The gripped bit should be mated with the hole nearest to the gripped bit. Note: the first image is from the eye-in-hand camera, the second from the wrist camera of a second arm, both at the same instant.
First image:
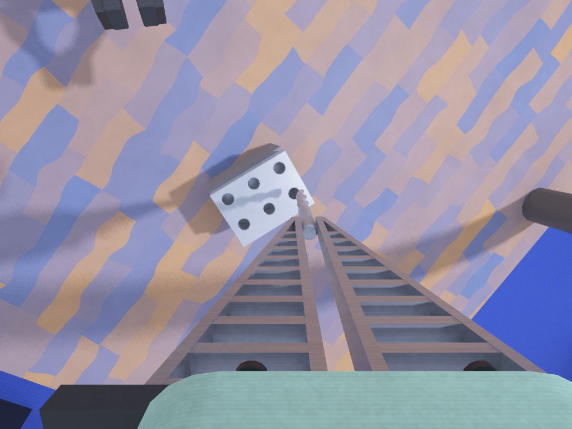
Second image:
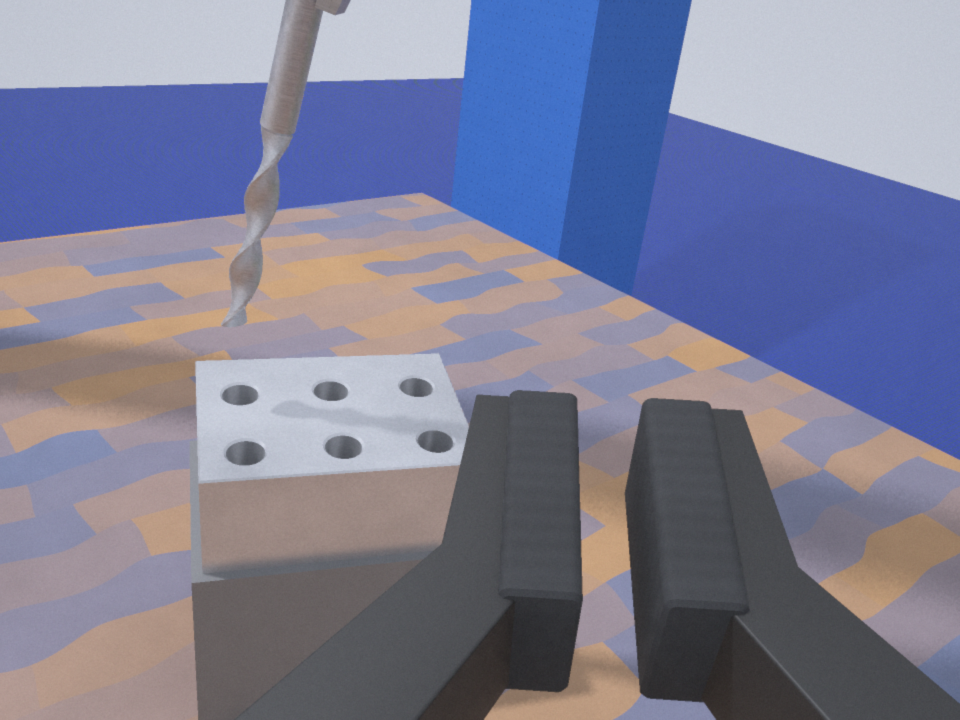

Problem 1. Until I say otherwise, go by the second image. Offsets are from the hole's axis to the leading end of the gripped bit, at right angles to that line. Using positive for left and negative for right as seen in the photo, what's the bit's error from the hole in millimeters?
+1.5 mm
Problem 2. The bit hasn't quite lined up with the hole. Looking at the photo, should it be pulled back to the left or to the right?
It should be pulled back to the right.
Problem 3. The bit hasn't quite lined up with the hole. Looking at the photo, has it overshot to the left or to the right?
It has overshot to the left.
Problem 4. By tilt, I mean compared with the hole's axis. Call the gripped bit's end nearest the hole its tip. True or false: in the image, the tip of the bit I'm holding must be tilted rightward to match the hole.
True
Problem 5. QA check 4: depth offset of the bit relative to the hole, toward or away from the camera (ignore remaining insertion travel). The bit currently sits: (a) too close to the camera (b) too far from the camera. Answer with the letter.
a
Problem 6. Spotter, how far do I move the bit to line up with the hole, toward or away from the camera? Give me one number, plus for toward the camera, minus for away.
-2.0 mm
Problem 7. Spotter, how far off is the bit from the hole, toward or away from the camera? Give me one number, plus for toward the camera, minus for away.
+2.0 mm
